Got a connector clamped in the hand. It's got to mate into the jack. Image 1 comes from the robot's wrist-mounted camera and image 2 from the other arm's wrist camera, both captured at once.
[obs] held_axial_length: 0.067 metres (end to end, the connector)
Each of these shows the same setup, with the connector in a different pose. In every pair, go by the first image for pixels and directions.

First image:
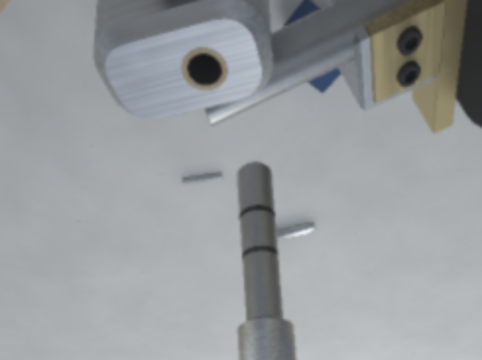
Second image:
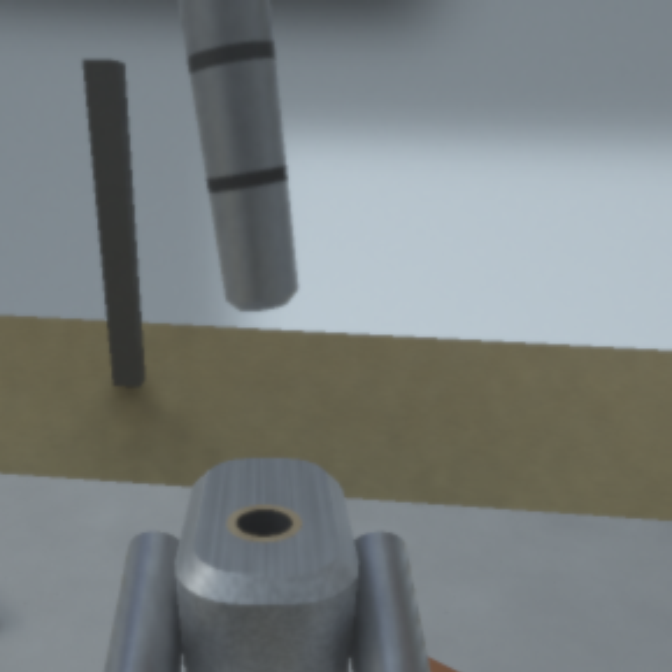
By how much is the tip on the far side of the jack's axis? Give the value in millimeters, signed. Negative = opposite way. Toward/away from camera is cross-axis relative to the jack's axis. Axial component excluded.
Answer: -2.5

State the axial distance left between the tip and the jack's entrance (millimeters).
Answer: 26.8 mm

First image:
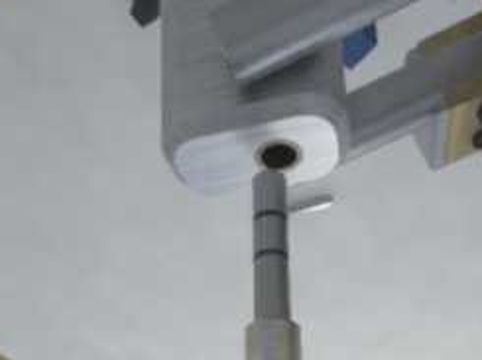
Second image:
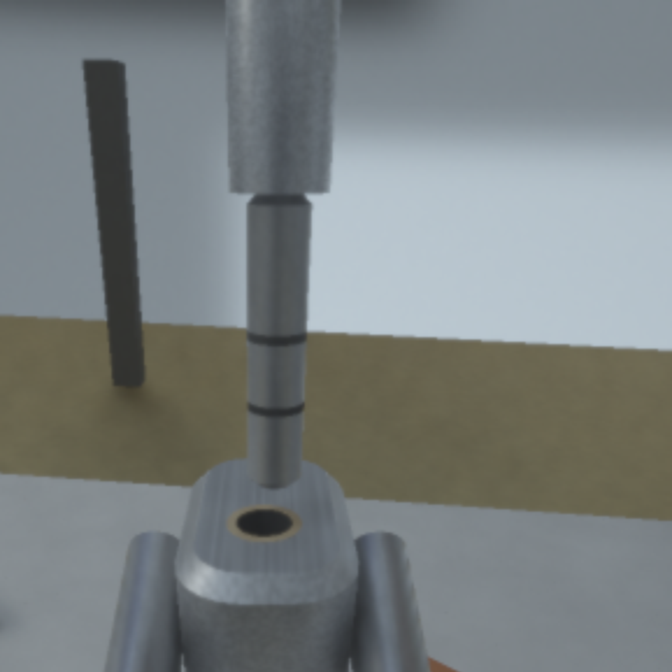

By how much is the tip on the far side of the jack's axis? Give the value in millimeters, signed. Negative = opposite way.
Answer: -0.9

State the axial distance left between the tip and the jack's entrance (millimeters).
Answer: 4.7 mm

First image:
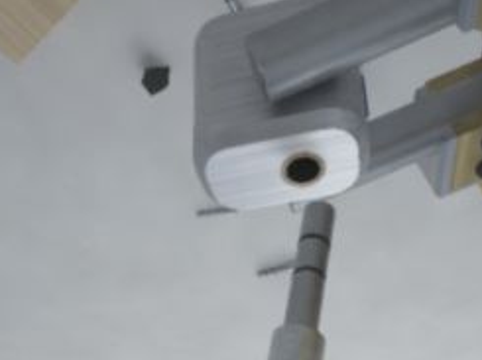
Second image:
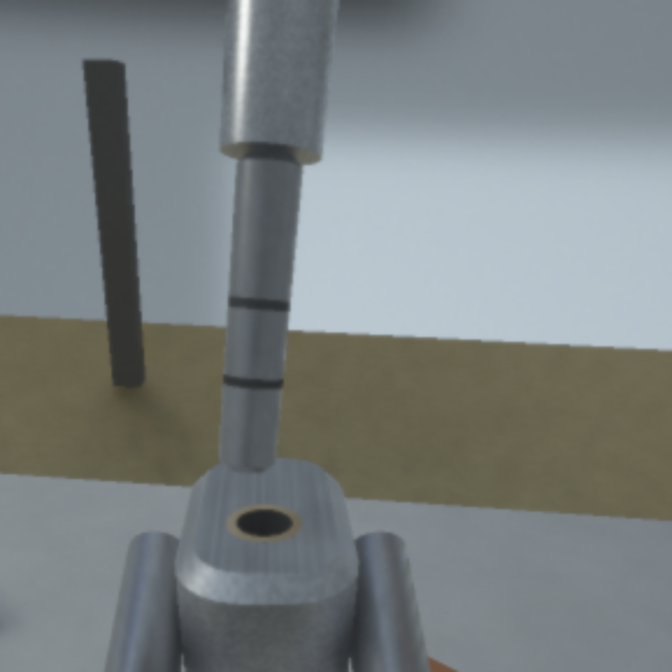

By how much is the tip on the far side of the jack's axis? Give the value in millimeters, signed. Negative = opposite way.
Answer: 1.8

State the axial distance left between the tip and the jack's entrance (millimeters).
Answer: 8.4 mm

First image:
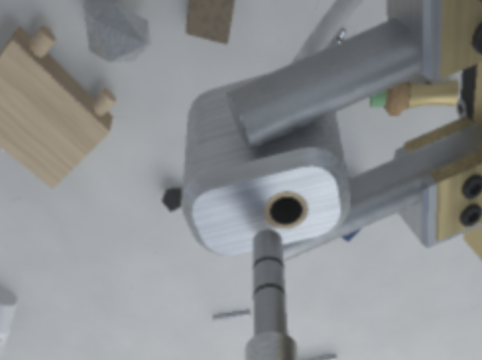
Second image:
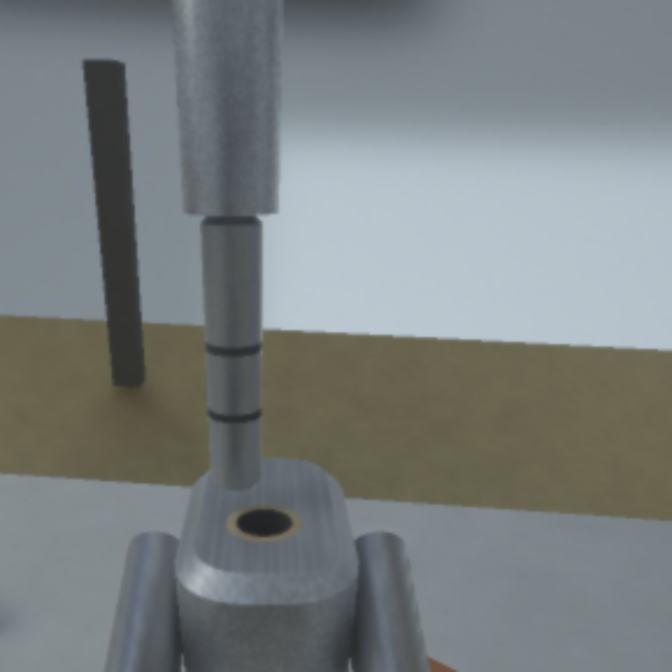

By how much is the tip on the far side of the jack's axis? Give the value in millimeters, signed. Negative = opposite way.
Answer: 4.3

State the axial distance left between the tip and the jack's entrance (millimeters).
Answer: 2.9 mm
